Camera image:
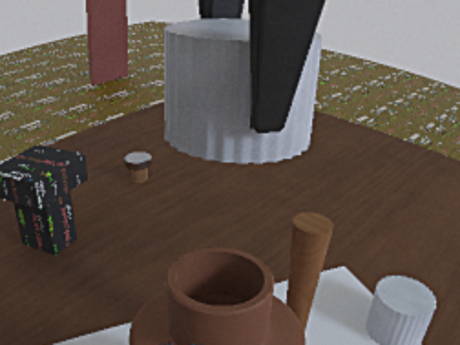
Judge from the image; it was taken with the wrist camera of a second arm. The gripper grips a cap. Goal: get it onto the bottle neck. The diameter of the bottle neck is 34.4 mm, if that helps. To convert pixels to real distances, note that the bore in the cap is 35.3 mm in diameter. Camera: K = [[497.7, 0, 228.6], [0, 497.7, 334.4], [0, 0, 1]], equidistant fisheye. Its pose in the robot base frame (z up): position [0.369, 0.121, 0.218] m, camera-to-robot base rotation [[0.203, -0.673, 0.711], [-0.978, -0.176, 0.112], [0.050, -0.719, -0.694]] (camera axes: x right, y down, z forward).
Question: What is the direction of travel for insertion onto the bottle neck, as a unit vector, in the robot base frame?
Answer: [0.00, 0.00, -1.00]
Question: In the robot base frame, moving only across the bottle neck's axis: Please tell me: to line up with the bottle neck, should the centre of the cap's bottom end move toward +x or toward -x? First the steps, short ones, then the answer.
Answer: Move to the right ≈ -2.7 mm, along [0.18, -0.98, 0.00]
Move away from the viewer ≈ -10.7 mm, along [0.98, 0.18, 0.00]
x: -2.7 × 0.18 + -10.7 × 0.98 = -11.0 mm
=> -x
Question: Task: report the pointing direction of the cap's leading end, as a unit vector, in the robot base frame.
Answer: [0.00, -0.01, -1.00]
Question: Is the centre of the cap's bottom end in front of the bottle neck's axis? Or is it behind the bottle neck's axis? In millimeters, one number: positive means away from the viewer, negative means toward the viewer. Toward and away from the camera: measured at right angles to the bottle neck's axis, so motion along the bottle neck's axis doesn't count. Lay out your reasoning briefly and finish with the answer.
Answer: Leading end at [237, 135], bottle neck at [220, 276]
Gap along the axis ≈ 43.3 mm
Pushed straight on, it lands at [229, 257]
Its miss has a component of 19.5 px away from the viewer
Scale that way ≈ 1.83 px/mm
Offset = 19.5 / 1.83 = 10.7 mm
=> 10.7
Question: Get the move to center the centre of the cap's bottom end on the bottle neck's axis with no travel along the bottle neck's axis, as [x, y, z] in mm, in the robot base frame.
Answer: [-11.0, 0.8, 0.0]
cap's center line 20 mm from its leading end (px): [241, 67]
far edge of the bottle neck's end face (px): [222, 247]
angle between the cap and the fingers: 1°
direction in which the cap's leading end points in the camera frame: [-0.04, 0.72, 0.69]
